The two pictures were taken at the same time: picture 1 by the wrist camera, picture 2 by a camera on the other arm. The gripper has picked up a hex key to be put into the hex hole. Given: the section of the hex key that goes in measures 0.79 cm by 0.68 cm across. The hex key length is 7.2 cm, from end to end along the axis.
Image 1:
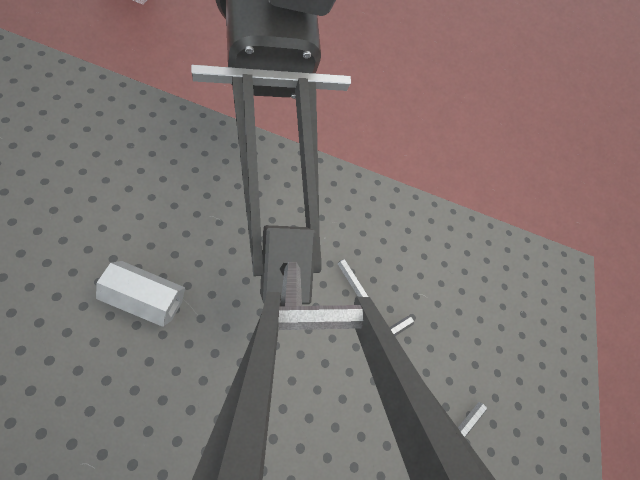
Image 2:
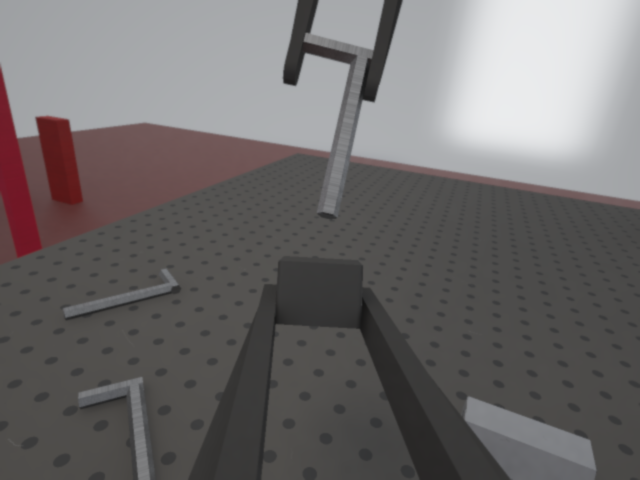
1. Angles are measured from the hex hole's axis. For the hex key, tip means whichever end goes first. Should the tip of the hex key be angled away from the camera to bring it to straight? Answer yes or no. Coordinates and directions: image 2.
yes

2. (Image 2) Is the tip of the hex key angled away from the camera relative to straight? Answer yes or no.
no

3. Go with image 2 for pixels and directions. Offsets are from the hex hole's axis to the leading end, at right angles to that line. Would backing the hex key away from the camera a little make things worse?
No

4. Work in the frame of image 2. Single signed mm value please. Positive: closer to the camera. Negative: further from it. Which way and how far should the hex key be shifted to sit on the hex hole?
-4

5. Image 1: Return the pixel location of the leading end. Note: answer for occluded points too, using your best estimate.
[292, 268]

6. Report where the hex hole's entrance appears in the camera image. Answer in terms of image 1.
[286, 269]

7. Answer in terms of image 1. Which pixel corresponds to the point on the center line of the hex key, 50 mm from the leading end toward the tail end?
[291, 300]

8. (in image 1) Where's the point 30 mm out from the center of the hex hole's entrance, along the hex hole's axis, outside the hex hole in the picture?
[295, 280]

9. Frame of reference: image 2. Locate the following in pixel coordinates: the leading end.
[326, 216]

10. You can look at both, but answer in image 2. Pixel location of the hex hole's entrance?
[324, 262]

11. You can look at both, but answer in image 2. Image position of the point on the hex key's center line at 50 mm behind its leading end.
[353, 96]

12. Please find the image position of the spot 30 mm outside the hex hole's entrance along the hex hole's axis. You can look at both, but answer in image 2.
[329, 184]

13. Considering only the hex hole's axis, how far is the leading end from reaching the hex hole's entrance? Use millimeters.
17 mm

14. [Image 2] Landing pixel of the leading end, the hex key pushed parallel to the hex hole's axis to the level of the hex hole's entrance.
[324, 262]

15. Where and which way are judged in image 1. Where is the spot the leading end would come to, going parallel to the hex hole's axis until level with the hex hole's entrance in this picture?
[287, 262]
